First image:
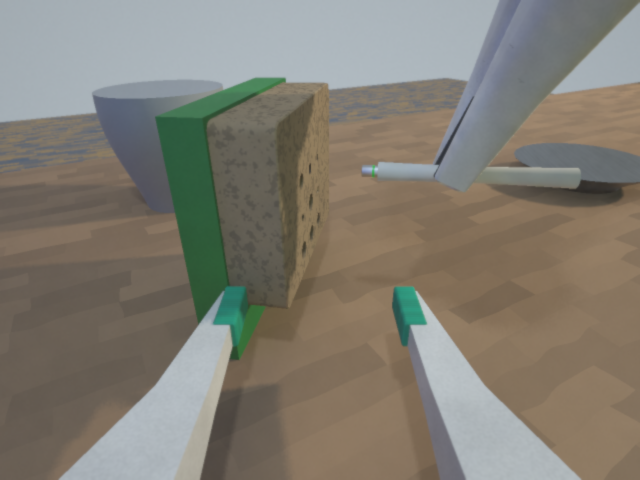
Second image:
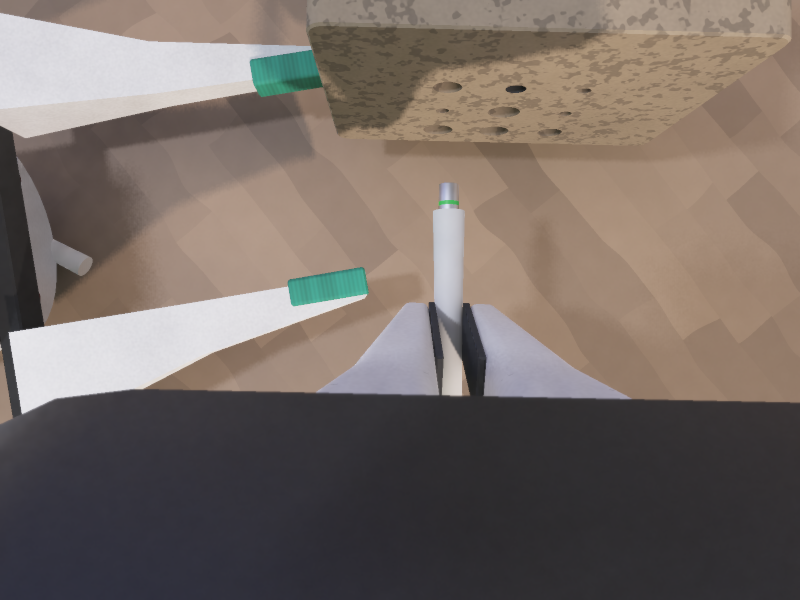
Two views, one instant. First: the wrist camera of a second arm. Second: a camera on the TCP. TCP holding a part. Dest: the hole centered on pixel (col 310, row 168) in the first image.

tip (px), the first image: (362, 170)
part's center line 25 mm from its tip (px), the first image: (435, 173)
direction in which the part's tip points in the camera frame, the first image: [-0.98, -0.06, 0.17]
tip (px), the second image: (448, 184)
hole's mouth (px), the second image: (515, 89)
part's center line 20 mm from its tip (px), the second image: (448, 282)
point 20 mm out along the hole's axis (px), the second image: (514, 182)
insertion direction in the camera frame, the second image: [0.02, -1.00, 0.03]
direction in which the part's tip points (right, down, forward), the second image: [0.01, -1.00, 0.05]
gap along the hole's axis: 22 mm
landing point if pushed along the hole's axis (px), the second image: (450, 78)
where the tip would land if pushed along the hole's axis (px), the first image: (301, 167)
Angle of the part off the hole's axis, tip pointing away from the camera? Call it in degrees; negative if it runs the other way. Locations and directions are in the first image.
-1
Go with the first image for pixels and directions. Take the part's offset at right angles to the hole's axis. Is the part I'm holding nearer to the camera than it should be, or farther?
It's nearer than it should be.
